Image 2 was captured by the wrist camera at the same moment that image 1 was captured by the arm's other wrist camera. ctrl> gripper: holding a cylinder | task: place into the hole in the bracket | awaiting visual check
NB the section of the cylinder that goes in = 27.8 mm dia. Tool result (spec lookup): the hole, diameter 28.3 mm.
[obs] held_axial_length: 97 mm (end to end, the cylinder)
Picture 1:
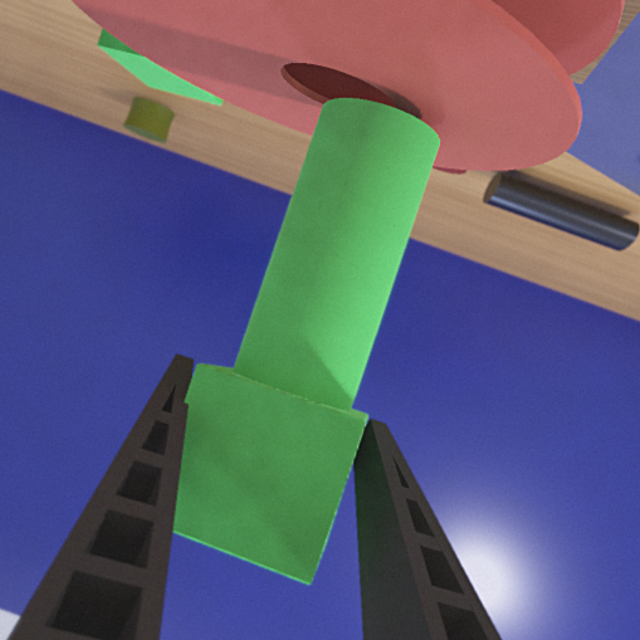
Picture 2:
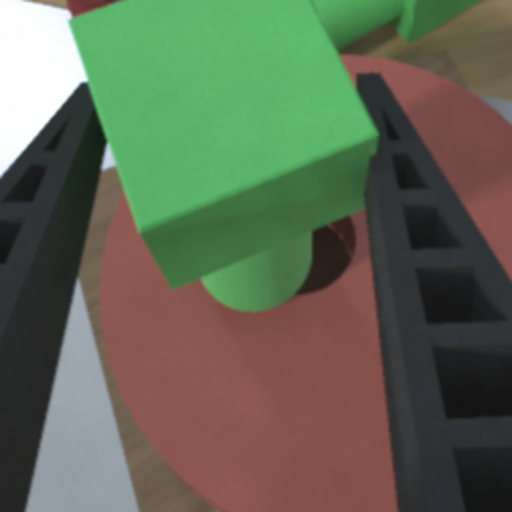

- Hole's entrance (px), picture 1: (338, 92)
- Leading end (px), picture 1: (380, 127)
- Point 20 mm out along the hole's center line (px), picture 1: (308, 174)
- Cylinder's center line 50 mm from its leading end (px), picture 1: (309, 336)
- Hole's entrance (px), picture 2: (299, 237)
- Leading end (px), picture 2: (253, 251)
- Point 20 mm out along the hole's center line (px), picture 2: (298, 206)
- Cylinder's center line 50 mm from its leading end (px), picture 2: (239, 181)
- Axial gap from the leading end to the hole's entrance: 0.5 cm
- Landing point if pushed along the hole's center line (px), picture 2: (255, 258)
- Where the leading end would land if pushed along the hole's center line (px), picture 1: (387, 106)
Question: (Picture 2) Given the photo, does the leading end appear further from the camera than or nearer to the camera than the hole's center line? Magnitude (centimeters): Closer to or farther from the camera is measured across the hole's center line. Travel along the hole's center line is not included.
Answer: Nearer, 0.4 cm
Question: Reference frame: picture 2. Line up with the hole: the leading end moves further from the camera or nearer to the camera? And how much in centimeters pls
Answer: Further, 0.4 cm
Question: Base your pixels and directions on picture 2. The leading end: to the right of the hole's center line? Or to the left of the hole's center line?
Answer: Left
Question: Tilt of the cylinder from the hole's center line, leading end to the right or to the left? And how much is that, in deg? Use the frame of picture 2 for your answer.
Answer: Right, 0.6°
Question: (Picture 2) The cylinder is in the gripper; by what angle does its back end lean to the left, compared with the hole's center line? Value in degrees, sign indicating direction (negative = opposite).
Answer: +0.6
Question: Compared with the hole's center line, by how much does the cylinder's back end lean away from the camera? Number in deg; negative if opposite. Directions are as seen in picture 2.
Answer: -4.0
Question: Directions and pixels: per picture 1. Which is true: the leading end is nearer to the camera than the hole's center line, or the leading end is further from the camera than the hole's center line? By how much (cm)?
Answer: Nearer, 0.3 cm
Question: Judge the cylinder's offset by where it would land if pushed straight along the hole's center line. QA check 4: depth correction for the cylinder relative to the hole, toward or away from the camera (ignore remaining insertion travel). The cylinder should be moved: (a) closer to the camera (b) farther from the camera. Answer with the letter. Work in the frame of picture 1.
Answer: b
